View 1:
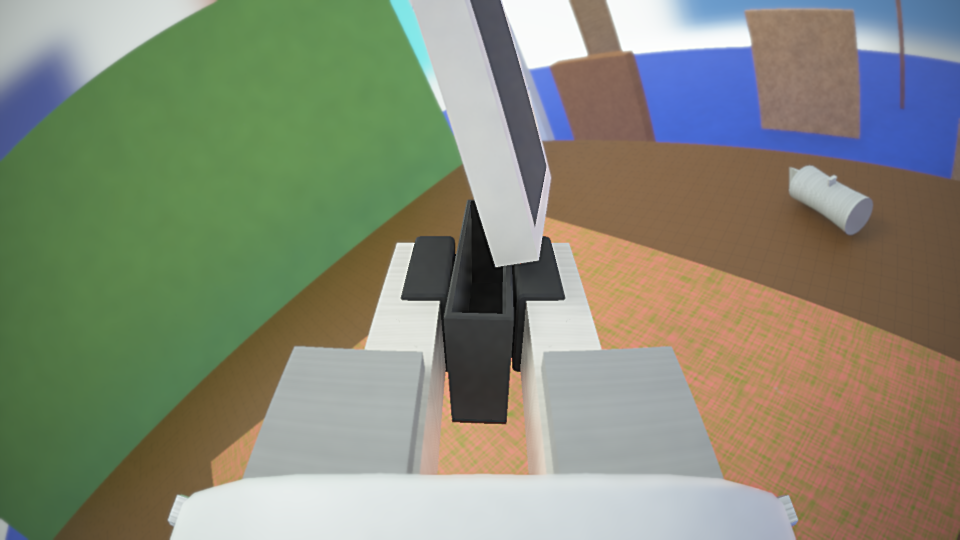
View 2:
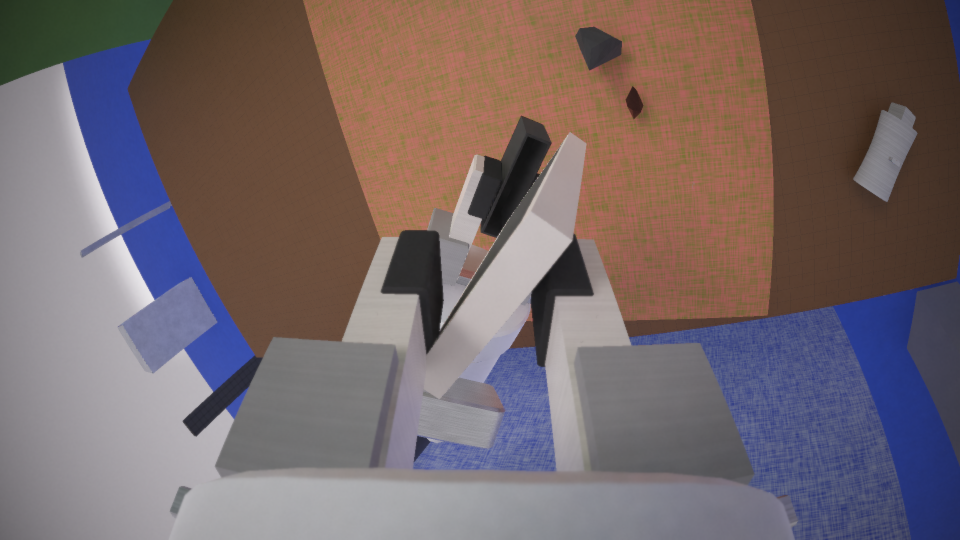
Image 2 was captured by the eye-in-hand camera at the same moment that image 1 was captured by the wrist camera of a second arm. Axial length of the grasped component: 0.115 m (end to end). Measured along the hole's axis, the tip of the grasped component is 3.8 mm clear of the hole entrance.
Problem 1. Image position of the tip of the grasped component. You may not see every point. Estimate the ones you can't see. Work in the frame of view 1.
(529, 212)
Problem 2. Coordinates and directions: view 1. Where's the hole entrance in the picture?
(484, 243)
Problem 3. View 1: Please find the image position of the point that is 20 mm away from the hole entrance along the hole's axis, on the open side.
(485, 161)
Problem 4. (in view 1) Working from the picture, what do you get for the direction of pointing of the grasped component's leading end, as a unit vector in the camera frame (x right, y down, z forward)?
[0.28, 0.85, 0.45]
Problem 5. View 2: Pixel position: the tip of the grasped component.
(545, 183)
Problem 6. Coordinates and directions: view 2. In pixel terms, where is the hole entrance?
(514, 190)
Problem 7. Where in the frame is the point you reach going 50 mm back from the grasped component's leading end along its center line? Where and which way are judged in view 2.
(528, 218)
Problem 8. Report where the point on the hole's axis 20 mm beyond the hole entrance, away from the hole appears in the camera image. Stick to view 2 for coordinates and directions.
(517, 209)
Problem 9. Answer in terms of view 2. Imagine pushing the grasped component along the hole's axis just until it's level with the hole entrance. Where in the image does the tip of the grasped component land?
(544, 180)
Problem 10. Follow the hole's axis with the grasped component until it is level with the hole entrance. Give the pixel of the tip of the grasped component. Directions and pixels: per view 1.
(528, 226)
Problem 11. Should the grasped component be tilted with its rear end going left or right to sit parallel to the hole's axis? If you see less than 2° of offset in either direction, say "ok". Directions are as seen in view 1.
Right
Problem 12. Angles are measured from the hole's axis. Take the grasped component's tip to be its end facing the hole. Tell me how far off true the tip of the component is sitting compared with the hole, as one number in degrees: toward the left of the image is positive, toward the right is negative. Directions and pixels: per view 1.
-17°
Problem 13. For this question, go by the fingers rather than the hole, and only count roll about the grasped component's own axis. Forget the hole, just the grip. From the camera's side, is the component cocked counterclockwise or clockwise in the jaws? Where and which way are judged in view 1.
clockwise
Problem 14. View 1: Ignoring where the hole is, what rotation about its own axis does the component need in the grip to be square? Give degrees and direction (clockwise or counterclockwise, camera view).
31° counterclockwise
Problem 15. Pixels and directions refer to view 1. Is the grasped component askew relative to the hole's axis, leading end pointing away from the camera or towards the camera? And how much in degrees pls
Towards, 3°
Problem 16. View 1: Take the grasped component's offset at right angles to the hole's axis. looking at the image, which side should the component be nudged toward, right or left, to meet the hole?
left
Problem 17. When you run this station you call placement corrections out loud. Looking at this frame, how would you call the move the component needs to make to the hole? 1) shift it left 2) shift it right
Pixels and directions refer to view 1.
1
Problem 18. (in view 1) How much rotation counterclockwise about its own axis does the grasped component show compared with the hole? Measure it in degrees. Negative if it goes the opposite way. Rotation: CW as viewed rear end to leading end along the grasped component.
-9
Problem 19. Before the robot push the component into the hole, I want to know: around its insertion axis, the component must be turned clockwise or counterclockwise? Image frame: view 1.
Counterclockwise
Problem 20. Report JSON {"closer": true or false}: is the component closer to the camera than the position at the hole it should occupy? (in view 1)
{"closer": false}
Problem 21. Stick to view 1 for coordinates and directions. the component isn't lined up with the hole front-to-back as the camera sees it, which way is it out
back, away from the camera
